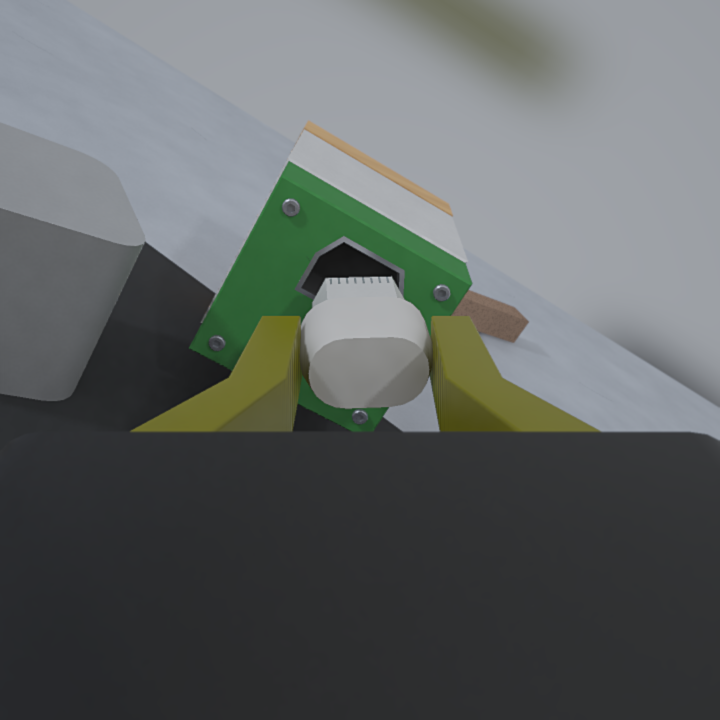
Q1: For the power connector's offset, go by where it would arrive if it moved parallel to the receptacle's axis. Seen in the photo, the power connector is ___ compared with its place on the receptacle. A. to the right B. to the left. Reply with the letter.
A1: A
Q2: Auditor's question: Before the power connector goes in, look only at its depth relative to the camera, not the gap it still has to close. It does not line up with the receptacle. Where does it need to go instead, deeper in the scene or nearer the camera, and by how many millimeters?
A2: Nearer the camera, 2.2 mm
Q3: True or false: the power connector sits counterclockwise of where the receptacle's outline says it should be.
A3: True.
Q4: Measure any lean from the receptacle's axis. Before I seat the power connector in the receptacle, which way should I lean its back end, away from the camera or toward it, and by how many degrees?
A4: Toward the camera, by 2.1 degrees.
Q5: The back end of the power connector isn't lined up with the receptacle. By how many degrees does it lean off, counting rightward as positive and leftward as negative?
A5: +4.8°
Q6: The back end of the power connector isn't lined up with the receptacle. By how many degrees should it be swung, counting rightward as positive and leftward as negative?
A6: -4.8°
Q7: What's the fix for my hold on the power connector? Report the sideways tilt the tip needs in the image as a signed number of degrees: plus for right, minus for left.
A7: 4.8°
